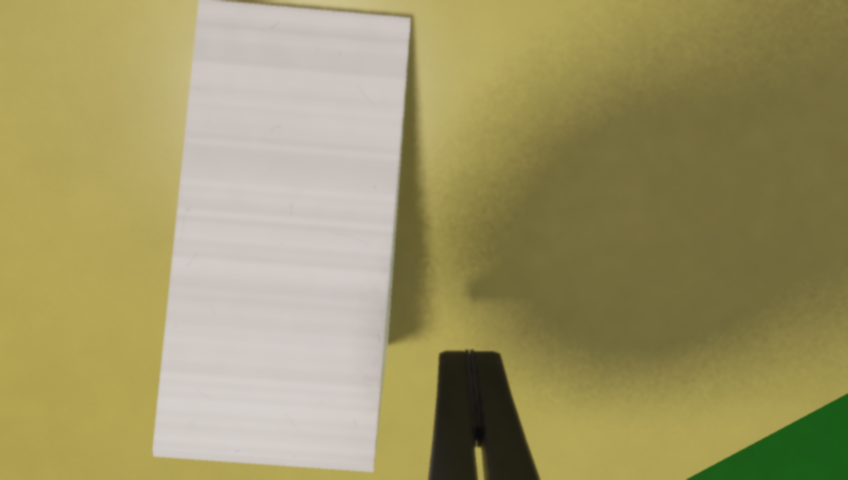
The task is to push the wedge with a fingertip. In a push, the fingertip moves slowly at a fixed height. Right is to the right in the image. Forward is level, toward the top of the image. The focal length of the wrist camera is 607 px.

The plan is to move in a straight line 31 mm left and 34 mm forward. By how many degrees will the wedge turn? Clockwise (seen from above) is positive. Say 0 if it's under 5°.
-26

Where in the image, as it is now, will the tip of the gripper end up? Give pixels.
(335, 232)

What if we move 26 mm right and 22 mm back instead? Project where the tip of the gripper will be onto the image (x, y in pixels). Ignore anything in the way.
(564, 429)

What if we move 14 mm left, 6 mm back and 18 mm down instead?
(414, 338)

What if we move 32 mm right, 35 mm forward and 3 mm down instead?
(616, 220)
